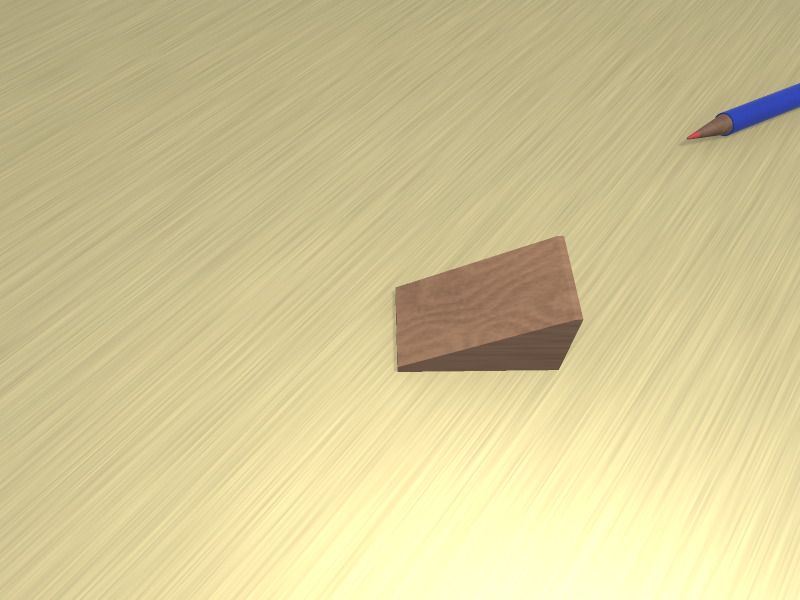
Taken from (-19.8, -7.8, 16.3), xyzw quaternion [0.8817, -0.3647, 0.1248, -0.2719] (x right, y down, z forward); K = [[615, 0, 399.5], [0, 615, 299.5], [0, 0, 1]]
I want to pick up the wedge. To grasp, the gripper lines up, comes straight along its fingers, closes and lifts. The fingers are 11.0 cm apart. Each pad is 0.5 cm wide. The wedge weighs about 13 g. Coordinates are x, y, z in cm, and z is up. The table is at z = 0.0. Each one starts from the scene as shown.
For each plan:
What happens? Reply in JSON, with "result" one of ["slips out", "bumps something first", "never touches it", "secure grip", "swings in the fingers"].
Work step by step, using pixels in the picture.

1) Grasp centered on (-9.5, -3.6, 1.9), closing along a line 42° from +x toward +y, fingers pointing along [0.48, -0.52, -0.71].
Open fingertips: (554, 481) and (521, 160)
Their height above the table: 1.9 cm
Way in: clear.
The fingers overlap it by 0.5 cm from their tips.
Width at the pads: 2.8 cm
Once gripped, the pads press on it head-on.
Weight: about 13 g
Center of mass: (499, 312)
The pads can hold that.
Answer: {"result": "secure grip"}

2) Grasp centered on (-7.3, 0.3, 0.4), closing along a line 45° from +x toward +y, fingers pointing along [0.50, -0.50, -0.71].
Open fingertips: (466, 113) and (492, 353)
Their height above the table: 0.4 cm
Way in: a finger hits the wedge at (461, 342).
Answer: {"result": "bumps something first"}

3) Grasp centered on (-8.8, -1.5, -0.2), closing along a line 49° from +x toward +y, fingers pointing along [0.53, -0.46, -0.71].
Open fingertips: (463, 165) and (516, 436)
Their height above the table: -0.2 cm
Way in: a finger hits the table at (502, 440).
Answer: {"result": "bumps something first"}

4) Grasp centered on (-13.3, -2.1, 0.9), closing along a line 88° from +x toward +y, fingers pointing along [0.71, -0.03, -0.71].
Open fingertips: (289, 247) and (557, 500)
Their height above the table: 0.9 cm
Way in: clear.
Between the pads: nothing. They close 0.3 cm short of it.
Answer: {"result": "never touches it"}

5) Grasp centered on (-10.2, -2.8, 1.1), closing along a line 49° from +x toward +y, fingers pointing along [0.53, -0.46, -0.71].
Open fingertips: (467, 176) and (530, 487)
Their height above the table: 1.1 cm
Way in: clear.
The fingers overlap it by 0.8 cm from their tips.
Width at the pads: 2.8 cm
Once gripped, the pads press on it head-on.
Weight: about 13 g
Center of mass: (499, 312)
The pads can hold that.
Answer: {"result": "secure grip"}

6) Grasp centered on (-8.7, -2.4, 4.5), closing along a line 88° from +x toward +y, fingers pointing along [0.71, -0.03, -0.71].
Open fingertips: (399, 95) and (724, 322)
Their height above the table: 4.5 cm
Way in: clear.
Between the pads: nothing. They close 3.7 cm to the side of it.
Answer: {"result": "never touches it"}
